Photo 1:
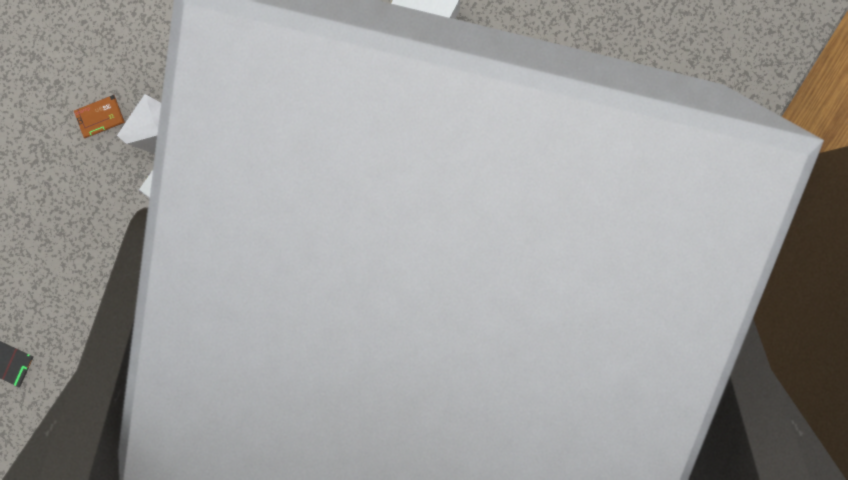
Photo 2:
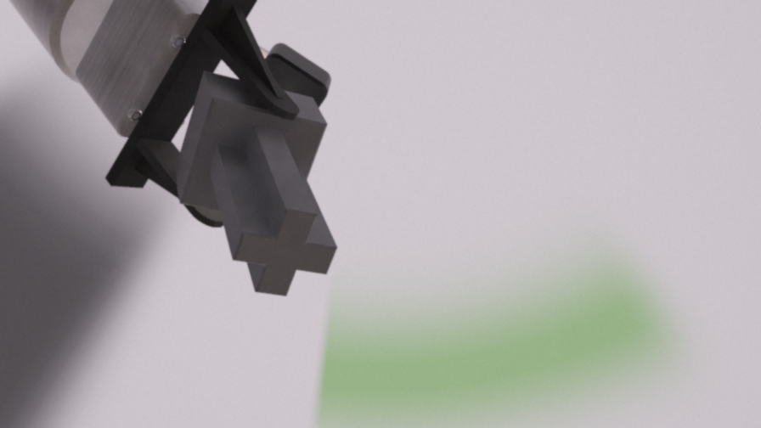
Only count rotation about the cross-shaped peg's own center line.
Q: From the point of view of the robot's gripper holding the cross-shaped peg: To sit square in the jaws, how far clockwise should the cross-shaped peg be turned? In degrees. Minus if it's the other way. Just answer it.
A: -13
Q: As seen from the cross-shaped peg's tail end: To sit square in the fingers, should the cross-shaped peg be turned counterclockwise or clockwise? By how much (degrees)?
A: counterclockwise, 13°
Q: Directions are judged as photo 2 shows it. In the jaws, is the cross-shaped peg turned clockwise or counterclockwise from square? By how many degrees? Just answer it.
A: counterclockwise, 13°
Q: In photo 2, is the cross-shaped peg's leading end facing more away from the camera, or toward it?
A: toward
